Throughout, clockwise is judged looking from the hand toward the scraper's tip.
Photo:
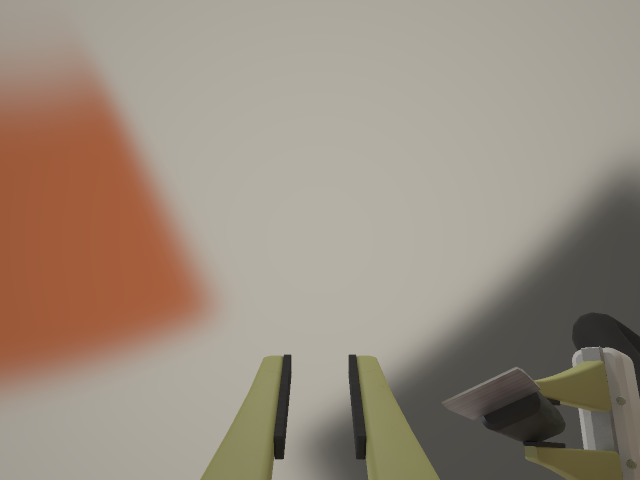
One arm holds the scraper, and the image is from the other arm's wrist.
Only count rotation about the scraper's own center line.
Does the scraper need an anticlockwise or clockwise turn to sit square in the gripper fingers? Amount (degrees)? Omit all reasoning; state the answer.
Anticlockwise, 25°
